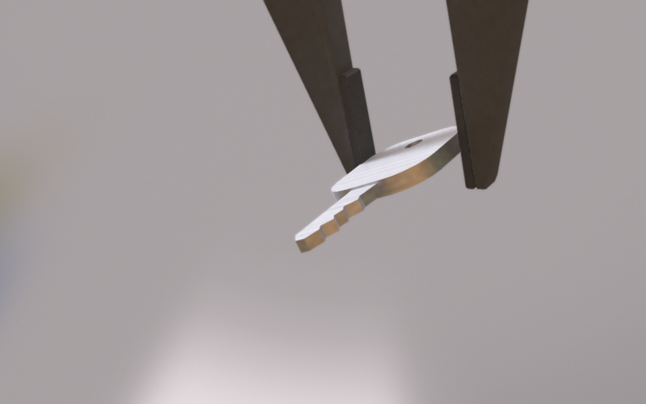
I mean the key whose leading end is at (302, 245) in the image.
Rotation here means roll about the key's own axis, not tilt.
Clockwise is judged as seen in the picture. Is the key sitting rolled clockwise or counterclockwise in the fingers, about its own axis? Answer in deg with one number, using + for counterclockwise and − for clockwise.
17

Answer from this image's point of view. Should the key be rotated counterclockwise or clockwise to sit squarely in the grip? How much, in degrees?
17 degrees clockwise

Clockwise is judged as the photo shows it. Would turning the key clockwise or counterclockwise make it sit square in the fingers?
Clockwise
